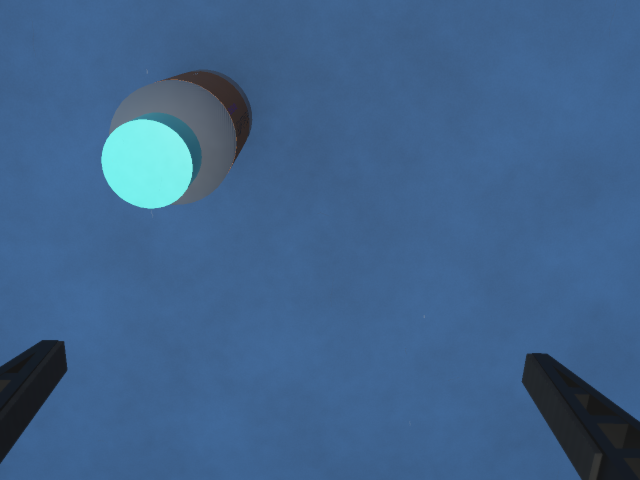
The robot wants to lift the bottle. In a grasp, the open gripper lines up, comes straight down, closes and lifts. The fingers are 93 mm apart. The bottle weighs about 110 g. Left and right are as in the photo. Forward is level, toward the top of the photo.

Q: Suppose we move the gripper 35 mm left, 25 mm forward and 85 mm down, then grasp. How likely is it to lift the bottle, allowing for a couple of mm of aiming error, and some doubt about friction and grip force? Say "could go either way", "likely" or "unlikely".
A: likely

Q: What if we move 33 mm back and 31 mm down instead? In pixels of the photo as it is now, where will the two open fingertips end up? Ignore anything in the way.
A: [128, 404] and [471, 413]

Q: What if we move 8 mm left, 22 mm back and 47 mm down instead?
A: [112, 339] and [432, 348]

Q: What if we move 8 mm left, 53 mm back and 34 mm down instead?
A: [111, 459] and [435, 465]
